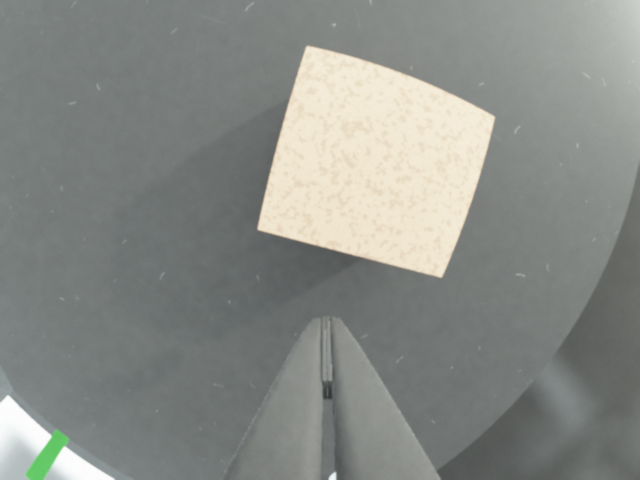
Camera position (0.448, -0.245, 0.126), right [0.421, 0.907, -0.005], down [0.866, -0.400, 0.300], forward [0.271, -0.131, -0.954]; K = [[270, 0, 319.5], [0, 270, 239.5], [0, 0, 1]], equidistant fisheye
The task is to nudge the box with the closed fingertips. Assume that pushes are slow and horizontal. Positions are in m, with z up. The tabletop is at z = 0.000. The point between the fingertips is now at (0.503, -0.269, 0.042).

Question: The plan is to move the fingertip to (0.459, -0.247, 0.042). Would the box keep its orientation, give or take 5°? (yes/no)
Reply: no

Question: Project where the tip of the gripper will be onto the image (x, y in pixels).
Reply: (329, 193)

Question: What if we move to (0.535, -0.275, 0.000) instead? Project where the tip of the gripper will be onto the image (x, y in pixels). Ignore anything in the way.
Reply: (337, 328)

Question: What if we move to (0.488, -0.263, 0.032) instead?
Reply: (324, 276)

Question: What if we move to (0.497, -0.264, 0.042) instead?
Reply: (330, 308)
